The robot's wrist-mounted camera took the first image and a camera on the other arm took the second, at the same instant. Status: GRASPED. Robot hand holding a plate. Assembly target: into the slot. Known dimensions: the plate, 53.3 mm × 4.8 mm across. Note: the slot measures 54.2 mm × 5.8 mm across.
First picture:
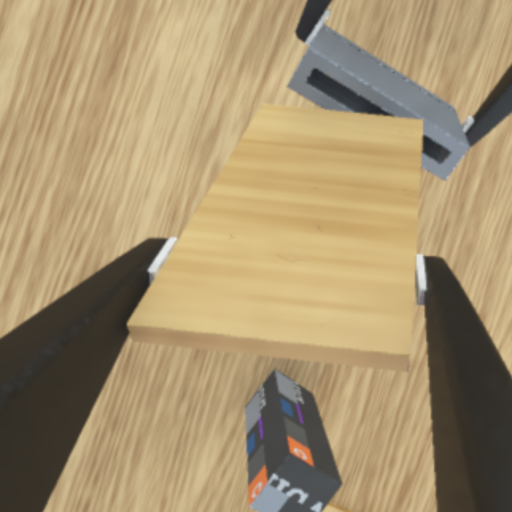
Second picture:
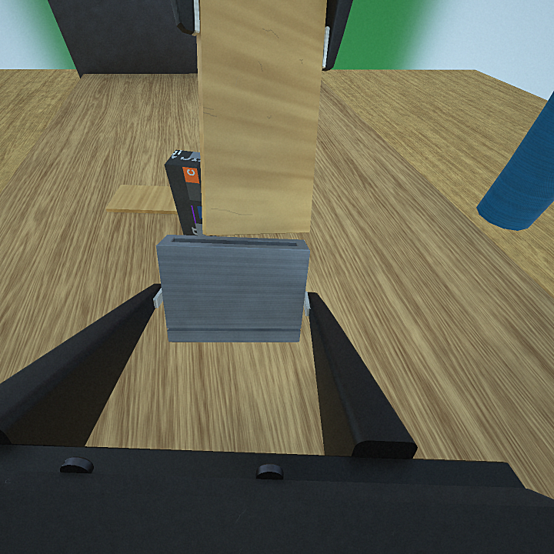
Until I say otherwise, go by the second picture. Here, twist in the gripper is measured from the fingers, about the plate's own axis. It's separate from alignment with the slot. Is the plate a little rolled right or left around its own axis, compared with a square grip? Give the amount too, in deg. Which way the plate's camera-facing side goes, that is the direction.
0°
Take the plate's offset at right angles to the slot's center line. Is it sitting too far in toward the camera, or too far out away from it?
Too far out away from it
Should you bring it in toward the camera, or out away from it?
In toward the camera
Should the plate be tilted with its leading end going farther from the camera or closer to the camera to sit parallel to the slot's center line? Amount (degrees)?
Farther, 9°
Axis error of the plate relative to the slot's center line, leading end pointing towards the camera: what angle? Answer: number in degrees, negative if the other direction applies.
+9
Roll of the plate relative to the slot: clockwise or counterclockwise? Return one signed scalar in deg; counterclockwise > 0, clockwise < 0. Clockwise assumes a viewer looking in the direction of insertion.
+28
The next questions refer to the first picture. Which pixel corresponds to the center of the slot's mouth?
(380, 118)
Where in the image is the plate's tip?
(342, 117)
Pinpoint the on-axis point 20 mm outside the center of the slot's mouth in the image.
(380, 138)
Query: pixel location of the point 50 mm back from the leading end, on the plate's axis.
(315, 202)
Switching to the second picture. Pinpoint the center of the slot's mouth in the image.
(236, 241)
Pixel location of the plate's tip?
(261, 233)
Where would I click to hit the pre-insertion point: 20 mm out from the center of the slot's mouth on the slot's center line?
(236, 195)
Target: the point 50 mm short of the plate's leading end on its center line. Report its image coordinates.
(264, 111)
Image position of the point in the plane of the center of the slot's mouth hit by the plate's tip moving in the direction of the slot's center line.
(261, 238)
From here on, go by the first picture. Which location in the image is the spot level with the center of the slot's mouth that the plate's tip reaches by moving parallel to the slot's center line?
(343, 115)
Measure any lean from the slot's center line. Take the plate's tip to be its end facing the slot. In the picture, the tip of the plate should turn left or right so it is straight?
left
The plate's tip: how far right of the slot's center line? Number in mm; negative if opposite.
-13
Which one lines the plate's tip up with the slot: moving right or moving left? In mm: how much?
Right, 13 mm
